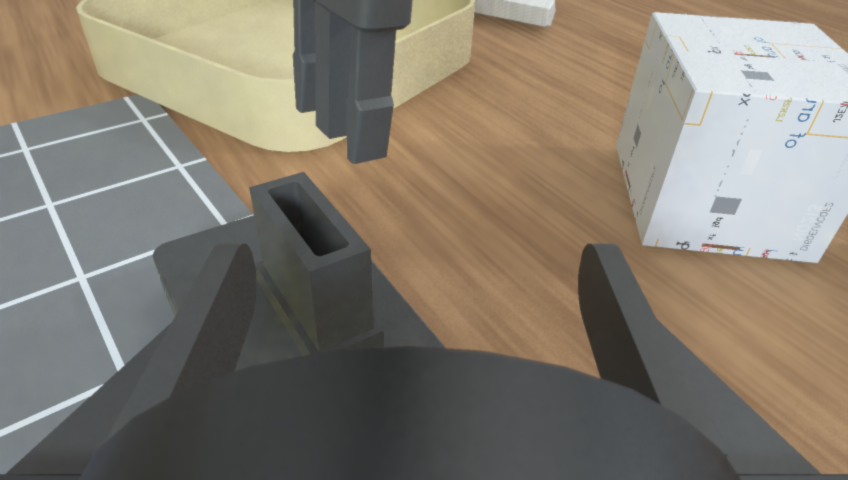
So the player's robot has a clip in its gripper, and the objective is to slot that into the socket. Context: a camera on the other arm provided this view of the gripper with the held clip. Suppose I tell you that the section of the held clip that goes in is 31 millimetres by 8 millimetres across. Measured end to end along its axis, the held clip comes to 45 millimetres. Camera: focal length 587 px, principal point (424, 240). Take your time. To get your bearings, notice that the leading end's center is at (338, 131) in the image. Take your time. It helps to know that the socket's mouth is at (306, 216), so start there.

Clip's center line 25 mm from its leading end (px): (341, 11)
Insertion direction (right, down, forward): [-0.03, 0.77, 0.63]
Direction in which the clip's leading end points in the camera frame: [-0.11, 0.80, 0.59]
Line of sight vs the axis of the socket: 54°
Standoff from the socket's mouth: 27.0 mm
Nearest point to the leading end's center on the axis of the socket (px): (294, 118)
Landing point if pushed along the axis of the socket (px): (345, 229)
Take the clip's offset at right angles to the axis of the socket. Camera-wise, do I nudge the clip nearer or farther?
farther
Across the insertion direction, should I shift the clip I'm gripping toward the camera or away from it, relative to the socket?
I should shift it away from the camera.
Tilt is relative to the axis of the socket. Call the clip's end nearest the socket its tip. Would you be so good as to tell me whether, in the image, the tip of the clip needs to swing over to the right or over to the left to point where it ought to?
It needs to swing 5° over to the right.
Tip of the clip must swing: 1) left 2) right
2
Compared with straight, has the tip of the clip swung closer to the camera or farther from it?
closer
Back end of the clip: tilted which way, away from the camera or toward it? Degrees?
Away from the camera, 2°
